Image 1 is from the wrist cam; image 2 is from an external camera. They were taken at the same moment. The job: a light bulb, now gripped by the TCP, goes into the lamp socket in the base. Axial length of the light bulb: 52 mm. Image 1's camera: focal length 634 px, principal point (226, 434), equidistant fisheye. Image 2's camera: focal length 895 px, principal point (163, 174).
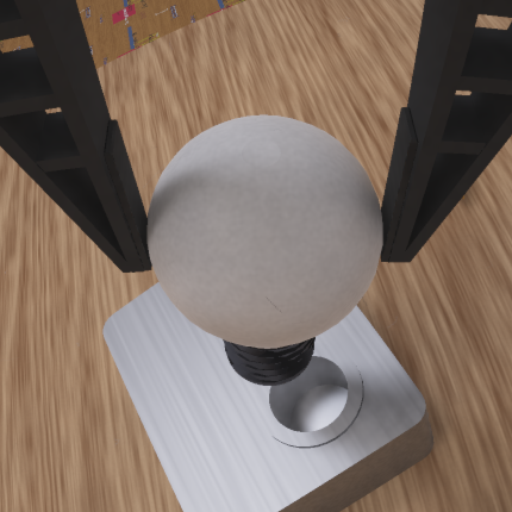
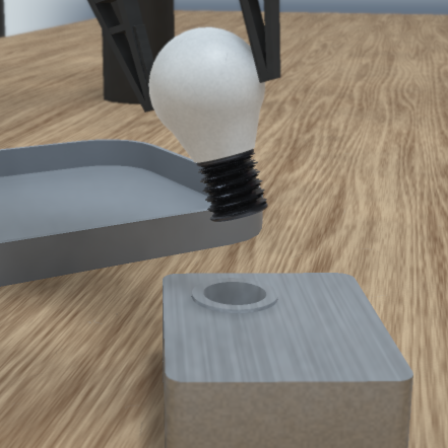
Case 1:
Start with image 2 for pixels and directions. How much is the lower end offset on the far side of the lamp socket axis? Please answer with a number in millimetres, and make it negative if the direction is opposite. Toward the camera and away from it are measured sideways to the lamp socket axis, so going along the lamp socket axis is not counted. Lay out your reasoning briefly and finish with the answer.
Image 2: lower end at (239, 214), lamp socket at (234, 292)
Image 1: lower end at (269, 346), lamp socket at (307, 393)
Let g be the gap along the axis, d the offset away from image 2's camera, and s the offset to the right in image 2
s ≈ 0.9 mm
In image 2 it looks 21.7 mm out along the axis: 0.93 g + 0.37 d = 21.7
In image 1 it looks 11.2 mm out along the axis: 0.44 g - 0.89 d + 0.12 s = 11.2
Solving: g = 23.6 mm, d = -0.8 mm
Answer: -0.8
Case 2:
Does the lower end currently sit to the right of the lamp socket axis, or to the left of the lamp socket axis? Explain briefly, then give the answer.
Lower end at (239, 214), lamp socket at (234, 292)
Gap along the axis ≈ 23.6 mm
Pushed straight in, it lands at (238, 294)
Its miss has a component of 3.3 px right
Scale that way ≈ 3.54 px/mm
Offset = 3.3 / 3.54 = 0.9 mm
Answer: Right
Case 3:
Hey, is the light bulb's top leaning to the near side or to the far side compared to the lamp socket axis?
Far side
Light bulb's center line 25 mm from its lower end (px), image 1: (266, 275)
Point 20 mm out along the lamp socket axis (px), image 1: (281, 354)
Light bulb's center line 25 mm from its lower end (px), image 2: (217, 126)
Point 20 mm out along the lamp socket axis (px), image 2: (236, 225)
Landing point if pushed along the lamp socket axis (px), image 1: (302, 392)
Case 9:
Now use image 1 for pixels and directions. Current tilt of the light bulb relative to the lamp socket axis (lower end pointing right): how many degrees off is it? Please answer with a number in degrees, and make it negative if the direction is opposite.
-17
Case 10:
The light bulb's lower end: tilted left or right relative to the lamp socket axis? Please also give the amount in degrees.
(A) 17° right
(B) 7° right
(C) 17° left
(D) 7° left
C
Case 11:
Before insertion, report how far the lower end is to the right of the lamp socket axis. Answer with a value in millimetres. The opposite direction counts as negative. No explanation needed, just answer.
-1.1
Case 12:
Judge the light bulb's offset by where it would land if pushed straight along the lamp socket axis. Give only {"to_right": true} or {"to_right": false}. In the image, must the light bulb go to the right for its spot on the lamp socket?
{"to_right": true}
